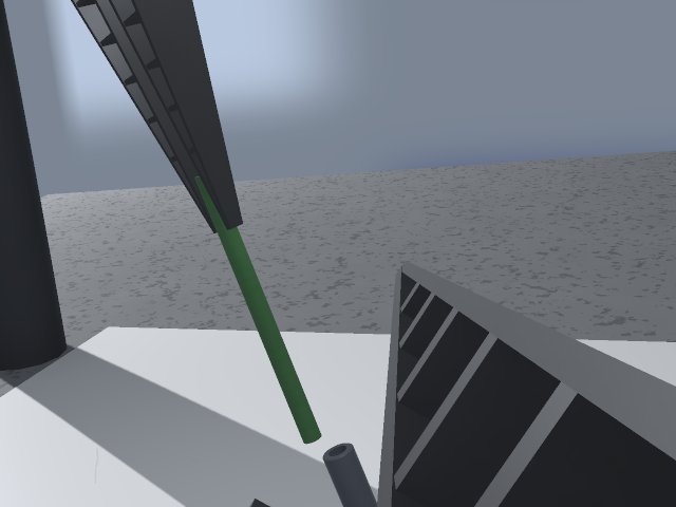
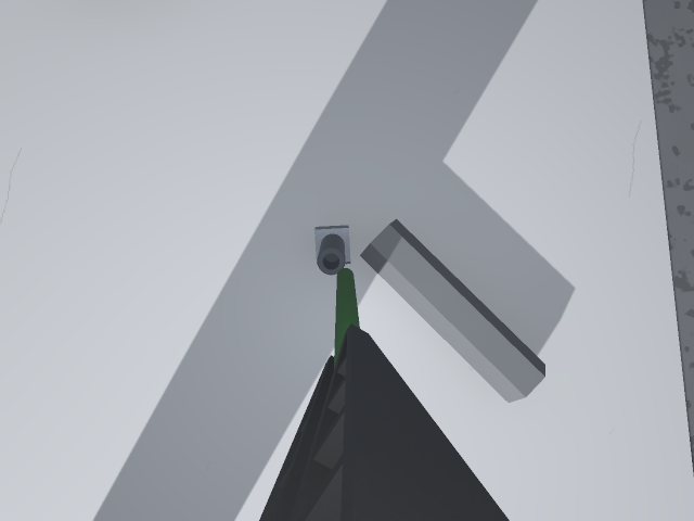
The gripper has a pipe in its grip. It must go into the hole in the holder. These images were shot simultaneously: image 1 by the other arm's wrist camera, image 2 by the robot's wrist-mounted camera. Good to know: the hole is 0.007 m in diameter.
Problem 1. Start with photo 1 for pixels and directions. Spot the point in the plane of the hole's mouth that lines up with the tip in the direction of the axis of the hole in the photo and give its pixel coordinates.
(322, 461)
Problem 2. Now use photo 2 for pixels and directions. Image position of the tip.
(345, 276)
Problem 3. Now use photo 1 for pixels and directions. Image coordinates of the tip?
(312, 438)
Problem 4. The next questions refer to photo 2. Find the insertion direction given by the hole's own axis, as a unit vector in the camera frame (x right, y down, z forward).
[-0.01, -0.21, 0.98]
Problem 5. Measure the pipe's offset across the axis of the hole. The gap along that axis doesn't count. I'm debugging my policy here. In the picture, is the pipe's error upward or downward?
Downward
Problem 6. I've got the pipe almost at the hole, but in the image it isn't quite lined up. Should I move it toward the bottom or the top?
top
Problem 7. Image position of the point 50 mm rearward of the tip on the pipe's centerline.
(346, 314)
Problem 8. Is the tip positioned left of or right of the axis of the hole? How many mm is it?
Right, 5.7 mm
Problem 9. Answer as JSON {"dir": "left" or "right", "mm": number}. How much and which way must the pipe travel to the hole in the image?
{"dir": "left", "mm": 5.7}
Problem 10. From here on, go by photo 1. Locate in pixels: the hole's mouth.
(337, 450)
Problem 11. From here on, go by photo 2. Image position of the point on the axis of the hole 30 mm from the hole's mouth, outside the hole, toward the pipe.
(329, 279)
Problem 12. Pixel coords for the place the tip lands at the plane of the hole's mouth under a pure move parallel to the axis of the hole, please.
(345, 270)
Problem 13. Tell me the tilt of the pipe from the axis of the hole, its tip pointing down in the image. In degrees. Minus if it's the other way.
+1
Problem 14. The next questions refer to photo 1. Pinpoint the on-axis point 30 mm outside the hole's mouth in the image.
(305, 374)
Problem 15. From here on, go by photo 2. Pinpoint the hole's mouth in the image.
(331, 261)
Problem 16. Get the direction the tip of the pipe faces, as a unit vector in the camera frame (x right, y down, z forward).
[-0.01, -0.20, 0.98]
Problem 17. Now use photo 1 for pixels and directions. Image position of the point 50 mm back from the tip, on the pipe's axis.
(258, 306)
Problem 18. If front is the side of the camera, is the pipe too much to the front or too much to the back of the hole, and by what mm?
Too much to the front, 3.0 mm.
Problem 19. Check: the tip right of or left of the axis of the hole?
Left
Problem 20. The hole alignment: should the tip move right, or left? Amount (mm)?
Right, 6.3 mm
